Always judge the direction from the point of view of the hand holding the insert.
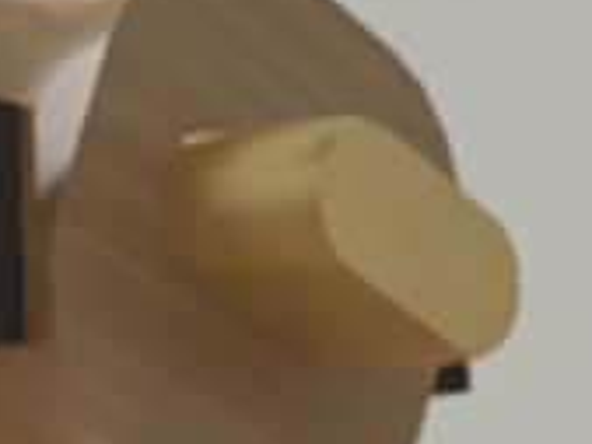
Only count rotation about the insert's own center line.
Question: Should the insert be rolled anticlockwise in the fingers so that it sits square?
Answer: No
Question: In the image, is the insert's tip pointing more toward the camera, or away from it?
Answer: Toward
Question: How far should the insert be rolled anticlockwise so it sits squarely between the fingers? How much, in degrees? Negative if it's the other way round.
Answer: -20.4
